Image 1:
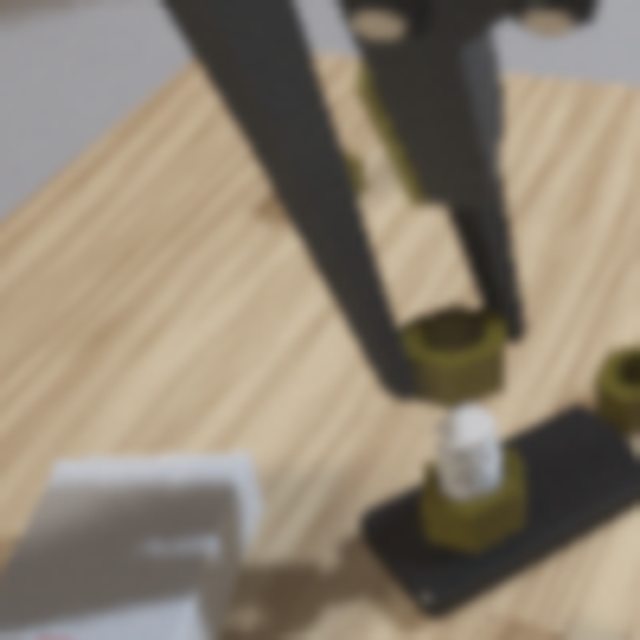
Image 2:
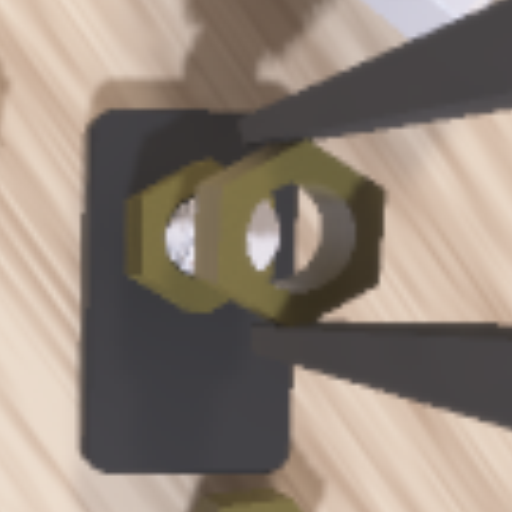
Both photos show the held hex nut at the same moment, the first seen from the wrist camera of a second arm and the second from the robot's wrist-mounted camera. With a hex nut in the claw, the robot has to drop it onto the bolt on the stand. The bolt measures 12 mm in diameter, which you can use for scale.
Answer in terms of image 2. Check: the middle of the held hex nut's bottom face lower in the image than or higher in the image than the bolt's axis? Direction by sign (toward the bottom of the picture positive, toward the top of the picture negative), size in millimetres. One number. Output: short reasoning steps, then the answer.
Leading end at [270, 230], bolt at [238, 234]
Gap along the axis ≈ 11.7 mm
Pushed straight on, it lands at [239, 233]
Its miss has a component of 0.8 px toward the top of the picture
Scale that way ≈ 7.54 px/mm
Offset = 0.8 / 7.54 = 0.1 mm
=> -0.1
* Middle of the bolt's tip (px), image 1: [463, 425]
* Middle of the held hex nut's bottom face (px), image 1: [454, 378]
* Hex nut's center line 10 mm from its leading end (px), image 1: [452, 335]
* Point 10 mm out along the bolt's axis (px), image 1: [457, 385]
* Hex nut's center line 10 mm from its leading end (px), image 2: [300, 236]
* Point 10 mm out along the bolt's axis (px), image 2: [264, 232]
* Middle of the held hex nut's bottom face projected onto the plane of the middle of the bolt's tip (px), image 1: [462, 425]
